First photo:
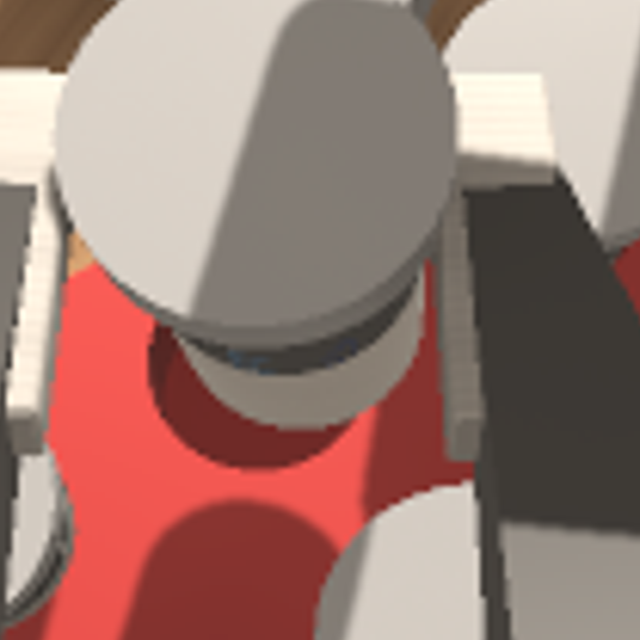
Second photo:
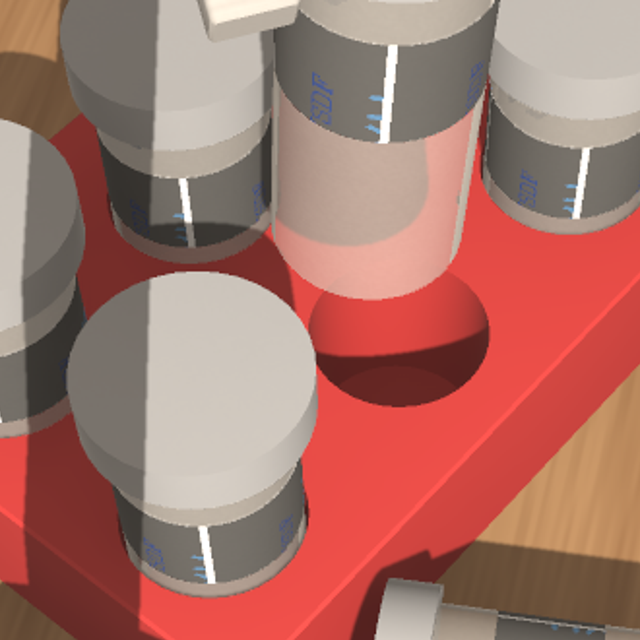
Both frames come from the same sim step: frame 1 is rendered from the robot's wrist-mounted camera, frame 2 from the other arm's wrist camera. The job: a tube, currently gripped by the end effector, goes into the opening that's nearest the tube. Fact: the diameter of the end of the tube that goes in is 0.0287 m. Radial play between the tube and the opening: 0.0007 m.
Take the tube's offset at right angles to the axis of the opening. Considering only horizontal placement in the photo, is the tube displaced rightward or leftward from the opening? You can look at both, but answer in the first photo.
It's displaced rightward.
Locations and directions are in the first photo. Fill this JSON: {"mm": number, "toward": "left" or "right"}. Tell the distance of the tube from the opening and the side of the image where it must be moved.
{"mm": 6, "toward": "left"}
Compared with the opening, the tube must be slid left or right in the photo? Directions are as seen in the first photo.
Left
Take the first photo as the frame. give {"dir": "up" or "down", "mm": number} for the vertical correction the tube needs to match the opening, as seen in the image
{"dir": "down", "mm": 1}
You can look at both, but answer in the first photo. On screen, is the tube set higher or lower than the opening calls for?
higher
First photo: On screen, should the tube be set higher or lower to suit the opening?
lower
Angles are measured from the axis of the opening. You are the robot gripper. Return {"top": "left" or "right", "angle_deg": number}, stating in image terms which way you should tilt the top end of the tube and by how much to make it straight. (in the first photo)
{"top": "right", "angle_deg": 3.4}
